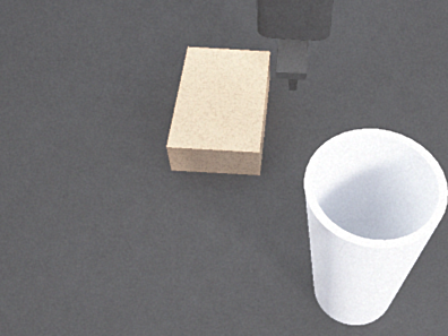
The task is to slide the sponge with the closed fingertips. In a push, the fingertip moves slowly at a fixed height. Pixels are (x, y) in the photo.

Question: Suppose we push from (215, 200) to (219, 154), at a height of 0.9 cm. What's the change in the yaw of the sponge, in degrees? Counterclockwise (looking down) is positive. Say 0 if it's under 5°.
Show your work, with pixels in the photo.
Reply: In the photo, it goes mostly up.
The center of mass is at (222, 108).
The push's line passes through the center of mass.
Pushing up, through the center of mass, slides it with almost no turn.
Answer: 0
